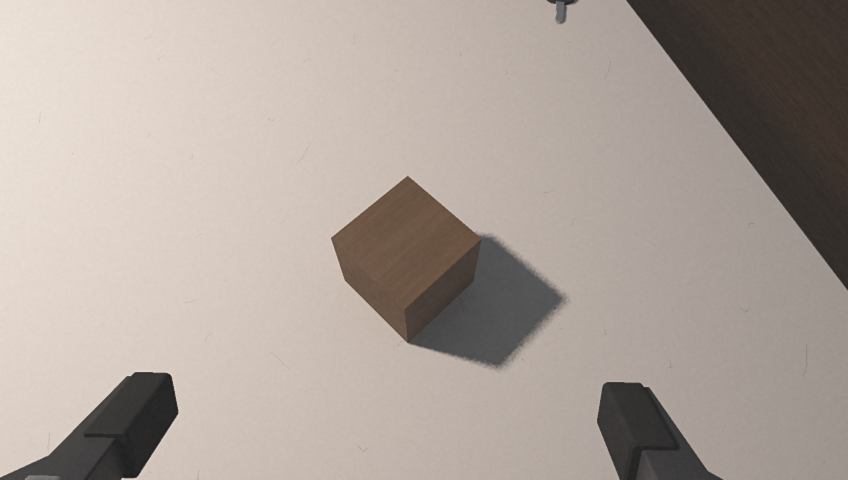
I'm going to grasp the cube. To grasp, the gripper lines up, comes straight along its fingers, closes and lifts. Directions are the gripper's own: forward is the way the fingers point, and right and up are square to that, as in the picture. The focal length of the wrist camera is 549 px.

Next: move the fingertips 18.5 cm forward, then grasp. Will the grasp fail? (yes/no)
yes

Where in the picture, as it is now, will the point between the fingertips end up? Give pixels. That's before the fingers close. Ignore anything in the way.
(413, 180)

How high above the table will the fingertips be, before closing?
3.3 cm
